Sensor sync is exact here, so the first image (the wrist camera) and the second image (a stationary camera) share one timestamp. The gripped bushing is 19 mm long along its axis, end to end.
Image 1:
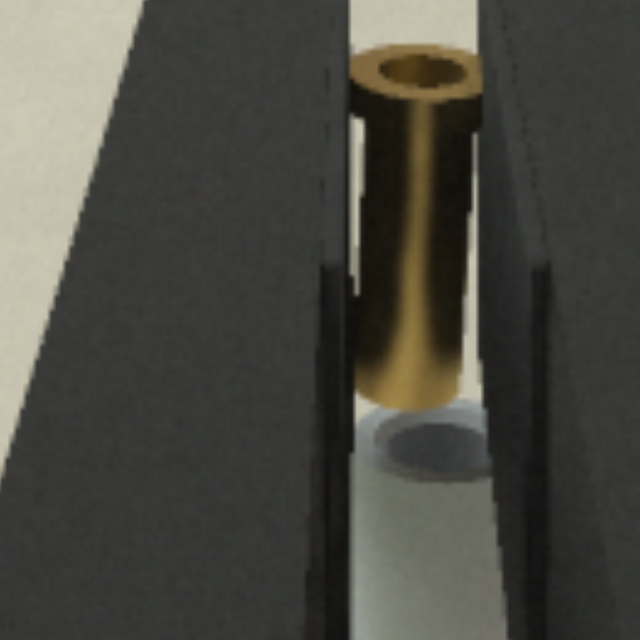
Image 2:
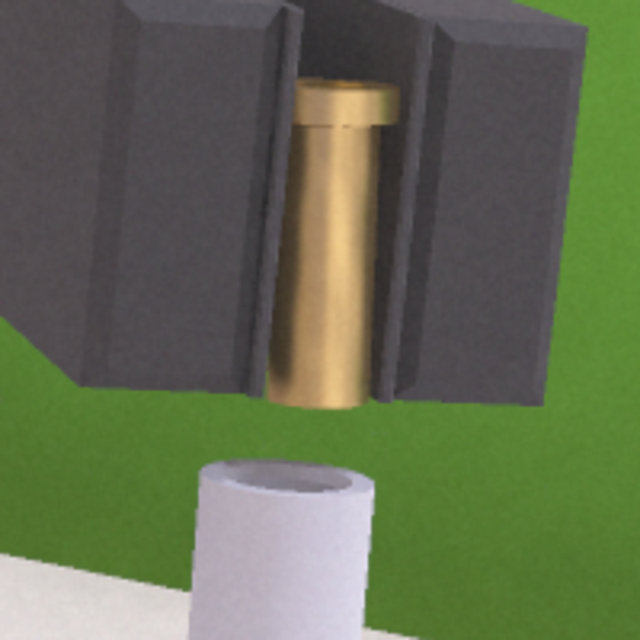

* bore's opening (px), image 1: [441, 438]
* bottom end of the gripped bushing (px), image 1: [406, 383]
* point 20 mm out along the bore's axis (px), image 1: [447, 109]
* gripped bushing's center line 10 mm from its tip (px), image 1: [415, 220]
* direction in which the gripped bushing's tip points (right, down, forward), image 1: [-0.04, 0.96, 0.26]
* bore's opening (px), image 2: [287, 477]
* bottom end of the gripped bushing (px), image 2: [317, 399]
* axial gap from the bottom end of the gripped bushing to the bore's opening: 4 mm
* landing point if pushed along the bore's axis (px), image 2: [311, 471]
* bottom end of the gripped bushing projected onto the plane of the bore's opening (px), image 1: [405, 454]
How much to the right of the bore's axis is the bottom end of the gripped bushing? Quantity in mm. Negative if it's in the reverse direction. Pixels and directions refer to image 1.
-2
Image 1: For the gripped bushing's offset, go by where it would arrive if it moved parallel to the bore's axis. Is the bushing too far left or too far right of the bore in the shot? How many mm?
Left, 2 mm
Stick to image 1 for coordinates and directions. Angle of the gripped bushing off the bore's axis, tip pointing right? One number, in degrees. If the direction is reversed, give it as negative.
-2
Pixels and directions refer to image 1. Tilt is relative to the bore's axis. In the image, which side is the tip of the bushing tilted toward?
Left
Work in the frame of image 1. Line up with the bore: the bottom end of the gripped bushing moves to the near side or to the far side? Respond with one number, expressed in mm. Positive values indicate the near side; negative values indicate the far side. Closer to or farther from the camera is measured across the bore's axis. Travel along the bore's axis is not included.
-2
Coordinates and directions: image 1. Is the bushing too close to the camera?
Yes.
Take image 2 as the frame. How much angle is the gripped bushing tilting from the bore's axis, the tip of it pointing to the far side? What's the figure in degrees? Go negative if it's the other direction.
-1
